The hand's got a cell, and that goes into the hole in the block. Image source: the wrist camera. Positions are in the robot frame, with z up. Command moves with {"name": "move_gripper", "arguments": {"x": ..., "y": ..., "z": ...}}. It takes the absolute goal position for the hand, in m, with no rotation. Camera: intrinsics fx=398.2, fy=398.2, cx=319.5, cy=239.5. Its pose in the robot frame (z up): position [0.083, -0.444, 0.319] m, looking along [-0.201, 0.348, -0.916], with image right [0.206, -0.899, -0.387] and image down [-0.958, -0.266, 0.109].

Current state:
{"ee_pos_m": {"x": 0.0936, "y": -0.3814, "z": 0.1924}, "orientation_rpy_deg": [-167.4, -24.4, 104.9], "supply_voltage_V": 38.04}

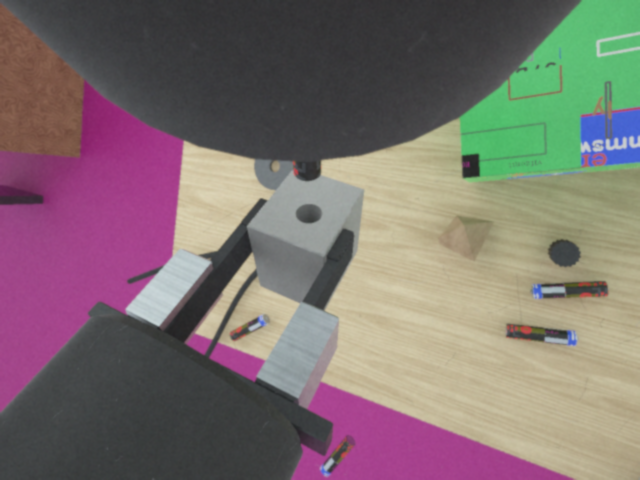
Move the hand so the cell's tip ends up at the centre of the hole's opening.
{"name": "move_gripper", "arguments": {"x": 0.0766, "y": -0.3791, "z": 0.1779}}
